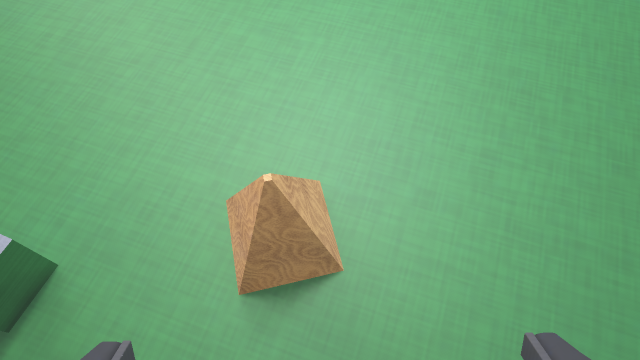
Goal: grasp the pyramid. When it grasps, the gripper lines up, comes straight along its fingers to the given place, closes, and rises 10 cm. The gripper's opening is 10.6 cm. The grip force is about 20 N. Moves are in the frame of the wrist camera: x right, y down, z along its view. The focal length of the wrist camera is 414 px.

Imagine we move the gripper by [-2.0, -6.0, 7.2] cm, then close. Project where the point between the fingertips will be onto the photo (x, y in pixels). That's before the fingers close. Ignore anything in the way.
[278, 147]

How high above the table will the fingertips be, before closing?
4.7 cm

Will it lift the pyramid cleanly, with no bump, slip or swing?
No.

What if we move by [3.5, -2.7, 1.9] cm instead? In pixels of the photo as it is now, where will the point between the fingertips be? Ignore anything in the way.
[435, 237]

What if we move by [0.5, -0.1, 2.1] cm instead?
[341, 319]

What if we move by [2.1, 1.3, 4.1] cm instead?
[382, 336]
